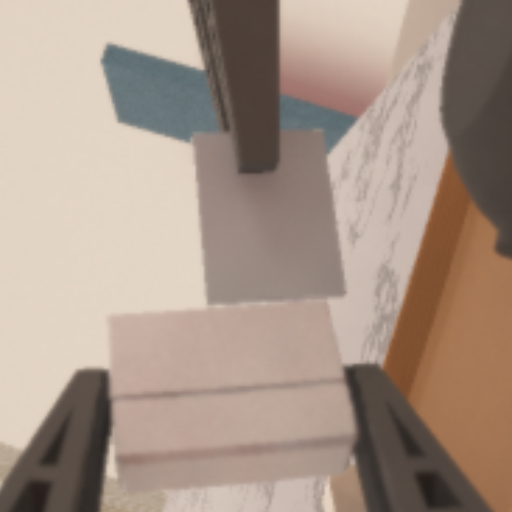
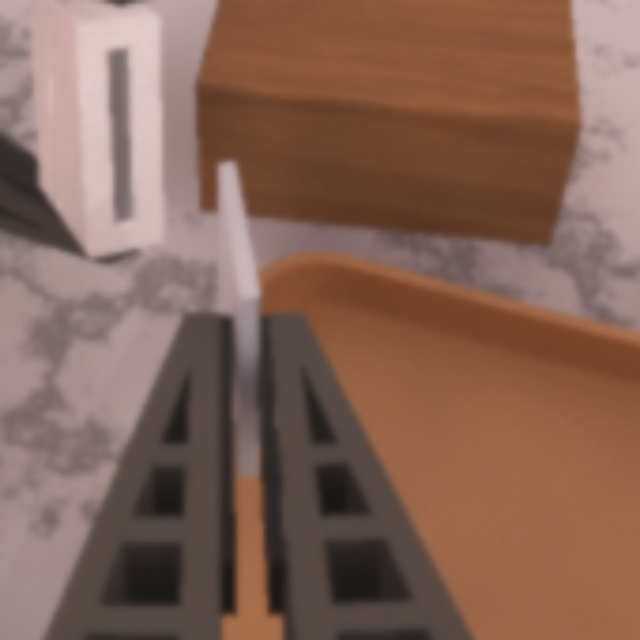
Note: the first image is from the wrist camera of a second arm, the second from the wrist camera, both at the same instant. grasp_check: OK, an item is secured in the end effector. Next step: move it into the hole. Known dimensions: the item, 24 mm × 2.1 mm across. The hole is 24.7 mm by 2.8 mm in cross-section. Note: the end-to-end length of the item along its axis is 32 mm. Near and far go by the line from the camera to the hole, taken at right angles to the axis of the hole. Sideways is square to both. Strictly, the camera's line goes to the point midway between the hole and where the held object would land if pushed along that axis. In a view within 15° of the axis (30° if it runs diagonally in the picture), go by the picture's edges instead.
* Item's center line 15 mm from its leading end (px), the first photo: (267, 218)
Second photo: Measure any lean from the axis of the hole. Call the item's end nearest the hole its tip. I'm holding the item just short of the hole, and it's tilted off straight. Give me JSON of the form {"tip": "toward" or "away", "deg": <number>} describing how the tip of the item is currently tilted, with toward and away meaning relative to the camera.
{"tip": "away", "deg": 12}
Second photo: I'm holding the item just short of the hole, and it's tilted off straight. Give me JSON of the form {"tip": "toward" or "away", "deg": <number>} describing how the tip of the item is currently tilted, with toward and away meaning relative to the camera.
{"tip": "away", "deg": 12}
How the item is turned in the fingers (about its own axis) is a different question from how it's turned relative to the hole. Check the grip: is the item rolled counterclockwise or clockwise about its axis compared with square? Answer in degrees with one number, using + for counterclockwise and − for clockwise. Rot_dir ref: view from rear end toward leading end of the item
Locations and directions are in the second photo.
0
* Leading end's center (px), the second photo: (226, 246)
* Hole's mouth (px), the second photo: (122, 139)
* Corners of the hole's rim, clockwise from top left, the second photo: (109, 51), (129, 48), (134, 221), (115, 225)
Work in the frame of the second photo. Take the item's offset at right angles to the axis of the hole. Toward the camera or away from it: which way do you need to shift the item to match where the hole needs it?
Toward
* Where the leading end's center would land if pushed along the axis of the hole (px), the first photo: (288, 358)
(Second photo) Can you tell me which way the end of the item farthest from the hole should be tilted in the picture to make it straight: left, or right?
Right
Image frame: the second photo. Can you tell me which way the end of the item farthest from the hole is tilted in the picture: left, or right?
Left
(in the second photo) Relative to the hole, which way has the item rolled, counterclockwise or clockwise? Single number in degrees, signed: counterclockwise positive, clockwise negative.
0
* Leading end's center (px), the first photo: (276, 300)
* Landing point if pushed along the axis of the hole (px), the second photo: (190, 208)
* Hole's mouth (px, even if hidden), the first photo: (217, 329)
